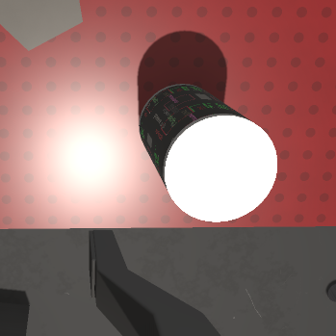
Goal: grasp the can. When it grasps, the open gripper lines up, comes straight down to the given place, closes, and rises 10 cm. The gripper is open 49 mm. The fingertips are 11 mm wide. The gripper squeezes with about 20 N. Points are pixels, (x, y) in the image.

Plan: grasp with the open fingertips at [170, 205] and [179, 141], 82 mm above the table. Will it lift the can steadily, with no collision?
No.
